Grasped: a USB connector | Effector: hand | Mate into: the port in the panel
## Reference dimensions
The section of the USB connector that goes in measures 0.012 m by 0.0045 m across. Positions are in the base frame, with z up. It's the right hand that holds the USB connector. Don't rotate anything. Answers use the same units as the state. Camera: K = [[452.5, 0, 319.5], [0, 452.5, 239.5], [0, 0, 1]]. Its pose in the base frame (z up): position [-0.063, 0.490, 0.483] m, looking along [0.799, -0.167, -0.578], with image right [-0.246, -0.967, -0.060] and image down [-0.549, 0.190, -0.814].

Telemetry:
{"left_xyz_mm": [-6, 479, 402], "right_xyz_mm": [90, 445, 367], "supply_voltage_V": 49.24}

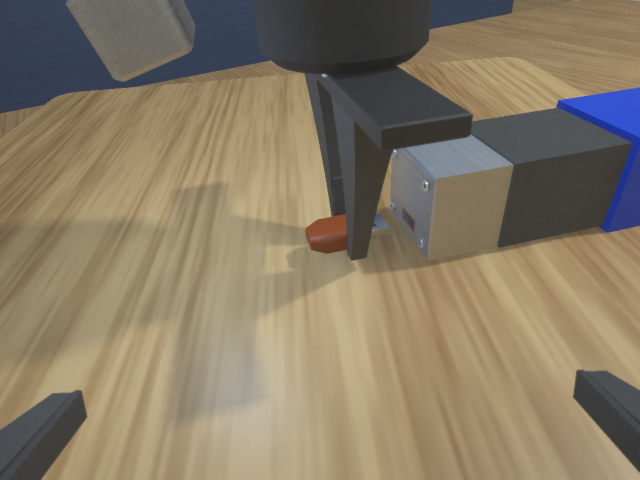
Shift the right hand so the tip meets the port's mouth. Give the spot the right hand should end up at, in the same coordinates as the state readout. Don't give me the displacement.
[90, 434, 367]
